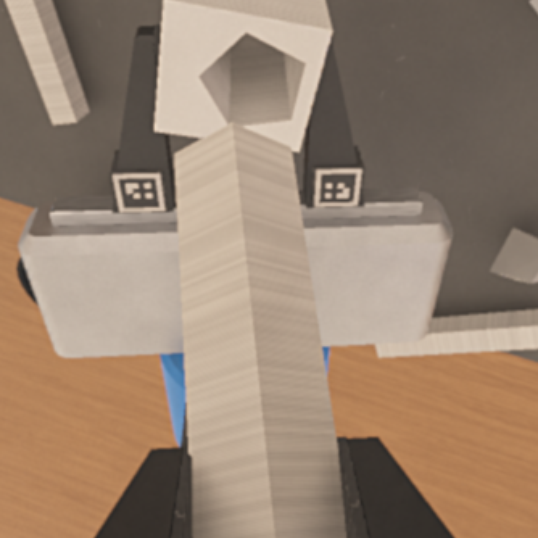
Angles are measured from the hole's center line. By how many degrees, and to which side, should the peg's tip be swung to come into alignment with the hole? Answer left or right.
4 degrees, right
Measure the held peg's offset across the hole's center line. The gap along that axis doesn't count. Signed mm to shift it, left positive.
-5.1 mm
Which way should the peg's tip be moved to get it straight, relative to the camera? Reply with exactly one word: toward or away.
away
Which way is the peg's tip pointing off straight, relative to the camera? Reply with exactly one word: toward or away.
toward
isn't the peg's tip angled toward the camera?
yes
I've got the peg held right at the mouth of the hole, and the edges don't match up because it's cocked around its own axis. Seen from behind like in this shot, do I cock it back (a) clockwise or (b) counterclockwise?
b
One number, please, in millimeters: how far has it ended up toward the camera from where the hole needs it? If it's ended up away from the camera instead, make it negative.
+1.0 mm
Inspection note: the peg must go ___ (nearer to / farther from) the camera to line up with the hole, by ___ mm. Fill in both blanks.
Farther from, 1.0 mm
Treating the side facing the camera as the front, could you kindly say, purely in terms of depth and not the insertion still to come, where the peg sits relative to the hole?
In front of it
